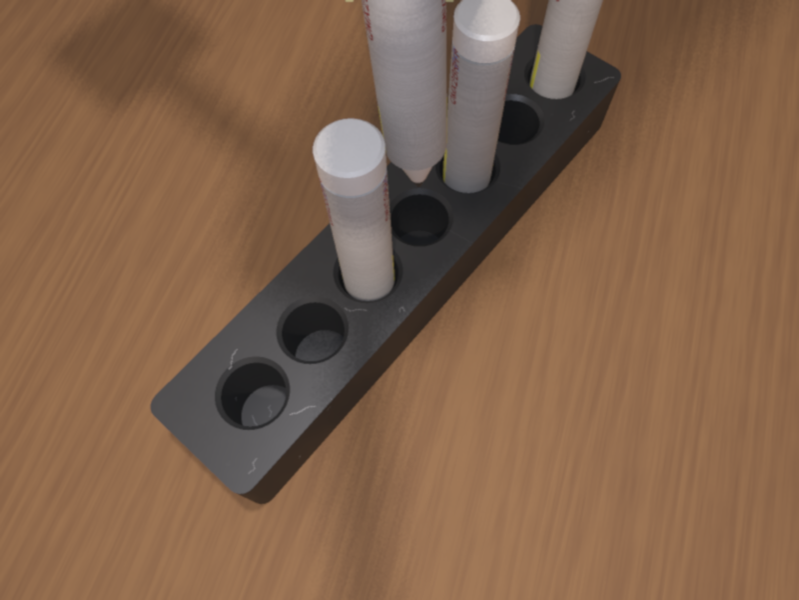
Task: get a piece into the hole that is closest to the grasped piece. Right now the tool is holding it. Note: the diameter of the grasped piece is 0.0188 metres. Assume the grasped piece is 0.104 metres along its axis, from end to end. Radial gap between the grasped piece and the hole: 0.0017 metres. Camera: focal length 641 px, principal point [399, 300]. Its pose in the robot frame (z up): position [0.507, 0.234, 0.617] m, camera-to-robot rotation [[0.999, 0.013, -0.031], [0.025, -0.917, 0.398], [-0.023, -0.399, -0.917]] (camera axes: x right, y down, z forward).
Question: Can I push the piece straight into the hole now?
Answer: No. Tilt the piece's tail end 3 degrees right and 3 degrees to the far side, pivoting on its lower end. Shift the piece 4.1 mm to the far side. Then slide it straight in.
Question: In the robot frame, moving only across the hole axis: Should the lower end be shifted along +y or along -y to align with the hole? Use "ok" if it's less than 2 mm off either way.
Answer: +y
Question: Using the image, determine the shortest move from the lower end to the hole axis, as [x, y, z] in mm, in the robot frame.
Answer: [0.4, 4.1, 0.0]
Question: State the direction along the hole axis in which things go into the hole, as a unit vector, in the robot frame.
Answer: [0.00, 0.00, -1.00]
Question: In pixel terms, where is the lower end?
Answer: [418, 184]
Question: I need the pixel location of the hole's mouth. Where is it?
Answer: [419, 216]
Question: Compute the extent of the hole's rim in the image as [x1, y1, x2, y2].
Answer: [390, 191, 449, 242]
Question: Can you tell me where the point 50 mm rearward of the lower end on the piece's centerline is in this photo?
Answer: [410, 84]
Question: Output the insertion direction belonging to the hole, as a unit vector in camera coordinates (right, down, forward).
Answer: [0.02, 0.40, 0.92]
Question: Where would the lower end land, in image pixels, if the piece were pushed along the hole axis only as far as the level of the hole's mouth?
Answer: [418, 226]
